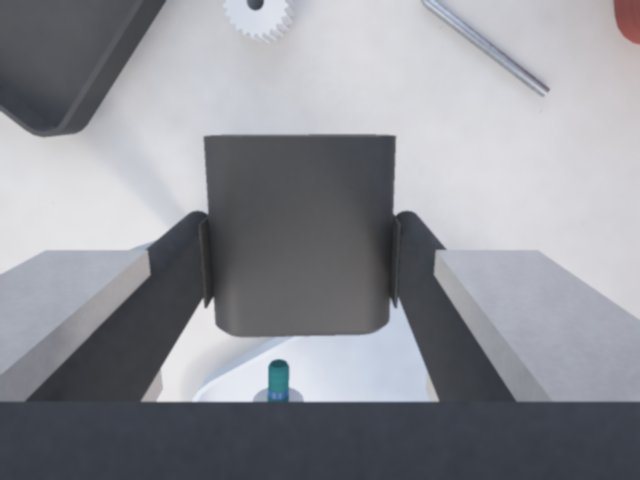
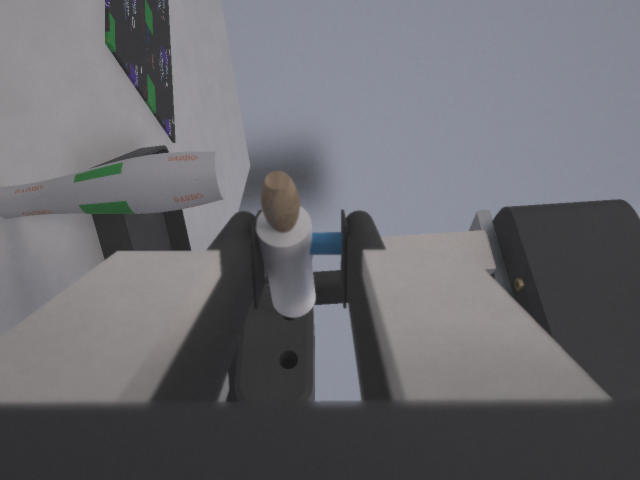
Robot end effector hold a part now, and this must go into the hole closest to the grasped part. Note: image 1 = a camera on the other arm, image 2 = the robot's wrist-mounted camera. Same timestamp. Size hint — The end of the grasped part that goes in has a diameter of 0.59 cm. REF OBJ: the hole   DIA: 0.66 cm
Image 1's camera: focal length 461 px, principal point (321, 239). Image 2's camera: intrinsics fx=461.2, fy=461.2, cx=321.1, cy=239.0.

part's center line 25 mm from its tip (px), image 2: (291, 277)
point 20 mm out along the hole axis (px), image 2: (286, 288)
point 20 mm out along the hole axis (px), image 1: (265, 391)
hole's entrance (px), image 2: (290, 311)
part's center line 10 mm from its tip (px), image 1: (278, 395)
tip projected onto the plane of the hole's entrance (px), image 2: (297, 322)

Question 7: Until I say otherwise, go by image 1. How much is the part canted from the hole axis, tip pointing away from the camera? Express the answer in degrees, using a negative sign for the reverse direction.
-0.8
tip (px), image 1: (278, 363)
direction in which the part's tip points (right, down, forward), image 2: [0.01, 0.56, 0.83]
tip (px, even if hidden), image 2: (296, 312)
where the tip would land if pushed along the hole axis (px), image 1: (277, 330)
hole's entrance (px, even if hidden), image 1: (263, 326)

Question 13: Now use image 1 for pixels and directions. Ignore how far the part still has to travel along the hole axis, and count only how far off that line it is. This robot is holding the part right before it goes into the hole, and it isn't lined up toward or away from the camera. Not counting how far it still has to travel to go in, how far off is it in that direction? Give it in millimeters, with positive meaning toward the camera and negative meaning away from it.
+3 mm
